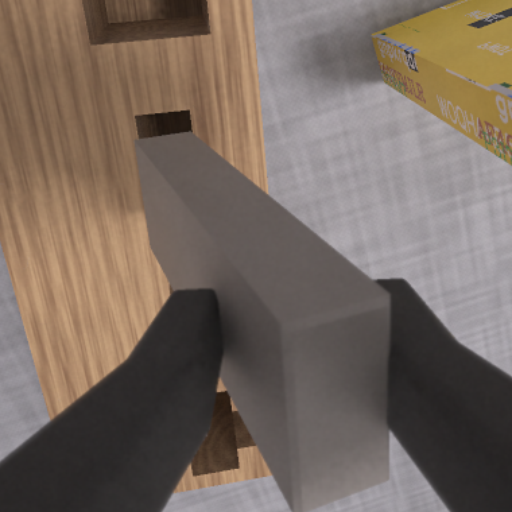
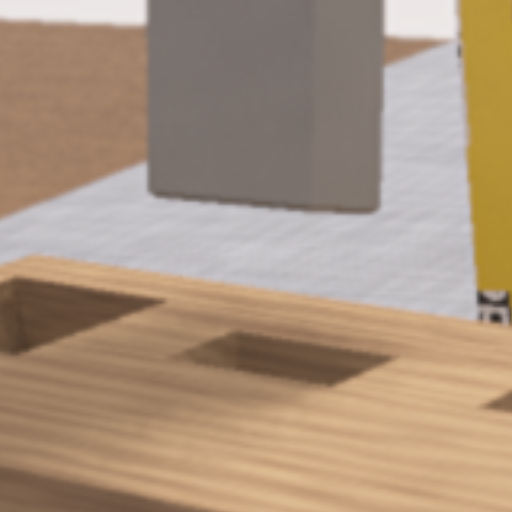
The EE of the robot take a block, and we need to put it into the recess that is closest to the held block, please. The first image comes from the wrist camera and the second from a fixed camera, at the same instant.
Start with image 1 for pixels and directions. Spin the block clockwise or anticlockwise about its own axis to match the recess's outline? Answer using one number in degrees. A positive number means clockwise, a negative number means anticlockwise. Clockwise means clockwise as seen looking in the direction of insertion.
-1
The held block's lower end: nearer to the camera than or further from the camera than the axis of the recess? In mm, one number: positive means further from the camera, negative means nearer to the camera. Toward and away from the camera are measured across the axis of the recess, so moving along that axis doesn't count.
0.0
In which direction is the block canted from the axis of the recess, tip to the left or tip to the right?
left
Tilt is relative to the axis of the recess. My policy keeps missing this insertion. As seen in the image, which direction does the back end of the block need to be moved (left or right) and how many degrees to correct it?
Left, 13 degrees
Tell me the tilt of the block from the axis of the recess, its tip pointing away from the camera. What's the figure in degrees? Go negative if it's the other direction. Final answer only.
4
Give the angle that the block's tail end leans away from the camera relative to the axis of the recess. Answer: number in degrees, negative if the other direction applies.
-4
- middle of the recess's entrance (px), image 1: (169, 163)
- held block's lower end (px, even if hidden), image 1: (169, 189)
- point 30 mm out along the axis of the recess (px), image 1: (168, 212)
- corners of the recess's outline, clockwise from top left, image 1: (134, 115), (189, 109), (202, 207), (151, 213)
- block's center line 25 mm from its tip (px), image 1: (201, 230)
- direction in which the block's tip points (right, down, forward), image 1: [-0.38, -0.32, 0.87]
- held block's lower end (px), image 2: (263, 206)
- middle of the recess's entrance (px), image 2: (281, 357)
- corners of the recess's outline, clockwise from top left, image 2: (163, 358), (235, 330), (400, 357), (332, 387)
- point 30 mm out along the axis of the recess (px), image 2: (249, 87)
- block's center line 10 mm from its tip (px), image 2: (264, 112)
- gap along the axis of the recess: 17.2 mm
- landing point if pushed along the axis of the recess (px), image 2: (281, 358)
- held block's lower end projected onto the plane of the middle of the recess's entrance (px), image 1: (169, 163)
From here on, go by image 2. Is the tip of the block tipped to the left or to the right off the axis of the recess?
left
